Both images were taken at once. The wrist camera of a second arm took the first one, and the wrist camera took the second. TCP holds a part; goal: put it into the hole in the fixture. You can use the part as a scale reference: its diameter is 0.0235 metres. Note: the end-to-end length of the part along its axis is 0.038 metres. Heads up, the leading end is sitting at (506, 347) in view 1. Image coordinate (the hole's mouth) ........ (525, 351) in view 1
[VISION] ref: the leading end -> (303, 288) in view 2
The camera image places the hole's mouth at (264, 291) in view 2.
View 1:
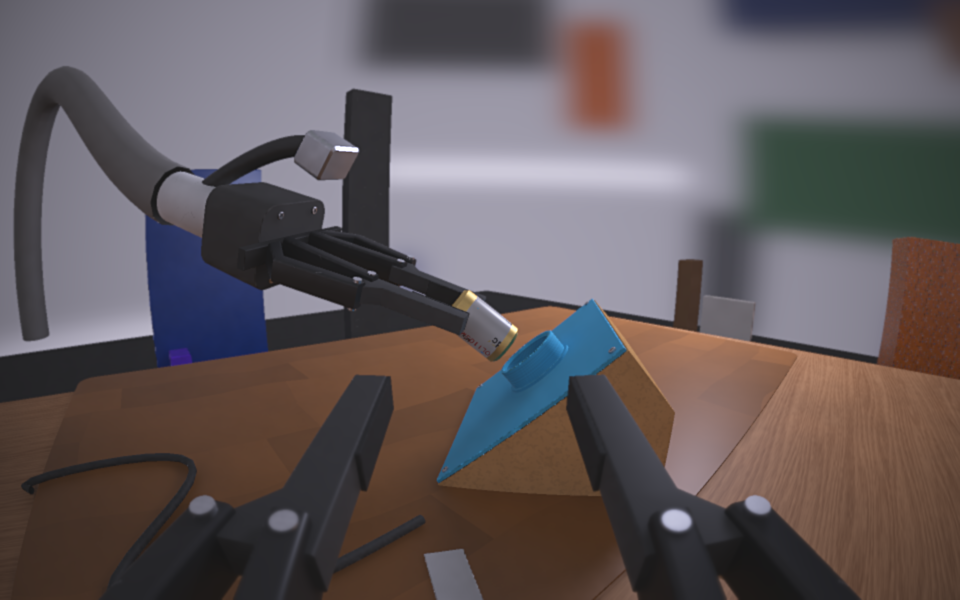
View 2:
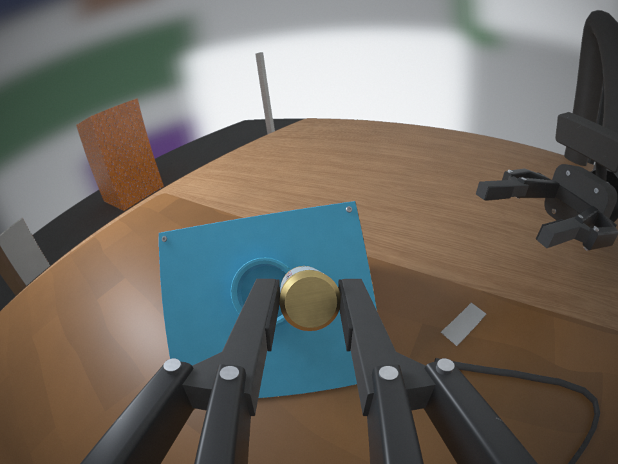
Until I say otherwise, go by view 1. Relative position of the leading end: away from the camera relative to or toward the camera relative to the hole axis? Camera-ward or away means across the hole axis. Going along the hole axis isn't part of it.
toward
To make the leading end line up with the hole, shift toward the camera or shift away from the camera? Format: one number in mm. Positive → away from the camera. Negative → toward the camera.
21.4
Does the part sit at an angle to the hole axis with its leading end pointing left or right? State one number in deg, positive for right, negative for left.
11
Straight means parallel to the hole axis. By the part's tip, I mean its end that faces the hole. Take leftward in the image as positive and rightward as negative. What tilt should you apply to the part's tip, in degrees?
11°
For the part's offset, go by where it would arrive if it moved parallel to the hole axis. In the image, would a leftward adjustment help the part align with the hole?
No
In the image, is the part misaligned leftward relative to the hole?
Yes
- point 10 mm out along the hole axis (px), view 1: (514, 338)
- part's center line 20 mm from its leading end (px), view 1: (478, 324)
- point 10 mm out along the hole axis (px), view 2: (260, 291)
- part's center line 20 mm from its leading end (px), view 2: (307, 295)
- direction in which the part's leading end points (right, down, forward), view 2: [-0.09, 0.07, 0.99]
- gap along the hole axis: 12.7 mm
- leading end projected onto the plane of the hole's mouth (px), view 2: (304, 289)
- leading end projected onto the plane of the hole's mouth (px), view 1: (521, 364)
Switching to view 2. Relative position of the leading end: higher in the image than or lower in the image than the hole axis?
higher
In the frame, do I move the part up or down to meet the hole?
down
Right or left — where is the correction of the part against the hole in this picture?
Left
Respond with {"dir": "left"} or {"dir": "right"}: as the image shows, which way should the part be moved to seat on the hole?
{"dir": "left"}
